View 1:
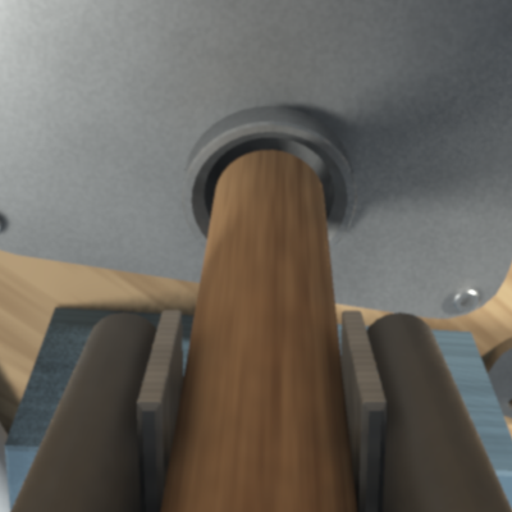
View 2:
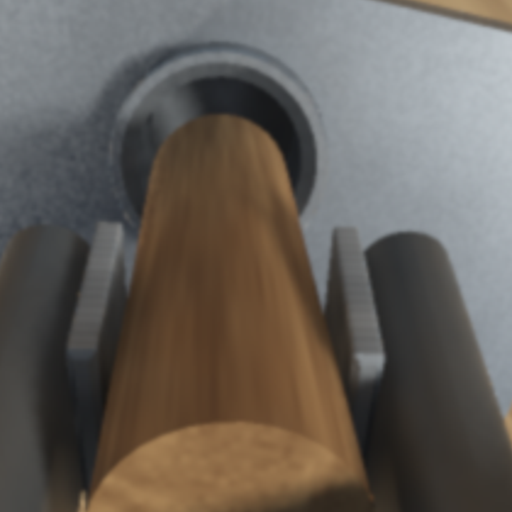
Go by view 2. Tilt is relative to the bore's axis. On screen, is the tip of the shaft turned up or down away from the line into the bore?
up

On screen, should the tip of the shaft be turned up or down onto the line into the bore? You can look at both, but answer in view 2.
down

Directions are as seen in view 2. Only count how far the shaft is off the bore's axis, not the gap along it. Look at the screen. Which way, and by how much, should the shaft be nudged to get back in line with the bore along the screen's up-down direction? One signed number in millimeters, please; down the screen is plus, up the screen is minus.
-2 mm

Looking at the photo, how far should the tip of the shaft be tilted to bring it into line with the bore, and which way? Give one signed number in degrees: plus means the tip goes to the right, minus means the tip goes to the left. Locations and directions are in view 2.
2°

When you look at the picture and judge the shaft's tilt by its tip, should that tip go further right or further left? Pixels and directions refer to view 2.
The tip should go further right.

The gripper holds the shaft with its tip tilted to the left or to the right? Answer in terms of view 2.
The tip is tilted to the left.
